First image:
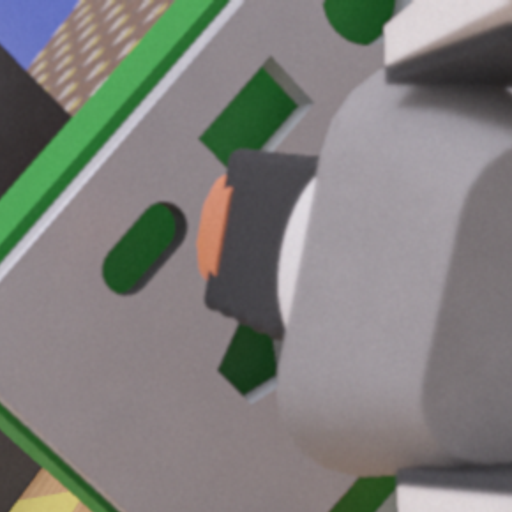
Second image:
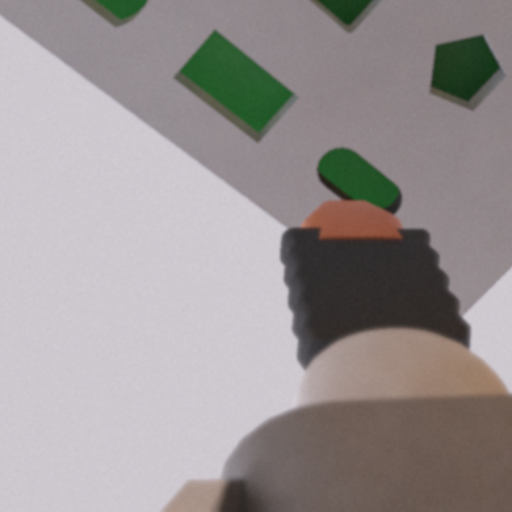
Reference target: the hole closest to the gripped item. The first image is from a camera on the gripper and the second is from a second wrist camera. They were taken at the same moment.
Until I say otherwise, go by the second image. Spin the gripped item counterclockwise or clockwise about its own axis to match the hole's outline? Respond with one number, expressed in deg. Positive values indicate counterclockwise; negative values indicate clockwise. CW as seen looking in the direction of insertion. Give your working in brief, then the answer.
Across its tip, its midline runs from [317, 211] to [372, 211]
Matched to the hole, that would run from [324, 196] to [365, 225]
So it's rolled about 36° counterclockwise
Answer: -36

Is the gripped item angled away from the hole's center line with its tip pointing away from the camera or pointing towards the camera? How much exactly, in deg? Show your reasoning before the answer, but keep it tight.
If it were straight, the gripped item would be seen about 24° from end-on
It's seen about 31° from end-on
Its tail end leans 31 - 24 = 7° away from the camera, so its tip points towards the camera
Answer: 7° towards

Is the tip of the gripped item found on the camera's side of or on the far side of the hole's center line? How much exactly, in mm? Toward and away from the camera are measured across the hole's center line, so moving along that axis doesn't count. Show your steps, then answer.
The second image: tip at [345, 211], hole at [360, 185]
The first image: tip at [212, 225], hole at [144, 248]
Let g be the gap along the axis, d the offset away from the second image's camera, and s the offset to the right in the second image
s ≈ -3.4 mm
In the second image it looks 4.0 mm out along the axis: 0.39 g + 0.92 d + 0.02 s = 4.0
In the first image it looks 10.4 mm out along the axis: 0.37 g - 0.92 d + 0.15 s = 10.4
Solving: g = 19.7 mm, d = -3.9 mm
Answer: 3.9 mm to the camera's side

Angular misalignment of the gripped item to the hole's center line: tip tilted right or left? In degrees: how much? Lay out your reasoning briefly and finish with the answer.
Tip at [345, 211]
50 mm back along its center line: [403, 403]
If it were straight, that would be at [367, 376]
The difference has a component of 31.7 px right
At about 7.99 px/mm, that's 31.7 / 7.99 = 4.0 mm
Its tail end leans asin(4.0 / 50) = 5° that way, so its tip points left
Answer: 5° left
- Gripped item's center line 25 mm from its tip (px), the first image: [272, 241]
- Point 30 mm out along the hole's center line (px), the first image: [219, 251]
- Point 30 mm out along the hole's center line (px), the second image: [372, 255]
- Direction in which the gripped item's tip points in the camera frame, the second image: [-0.24, -0.46, 0.86]
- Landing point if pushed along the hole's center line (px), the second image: [339, 168]
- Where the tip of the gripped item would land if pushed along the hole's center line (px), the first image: [164, 226]

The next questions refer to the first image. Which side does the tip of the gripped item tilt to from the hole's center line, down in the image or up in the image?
Up

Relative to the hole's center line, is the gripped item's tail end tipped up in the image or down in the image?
Down
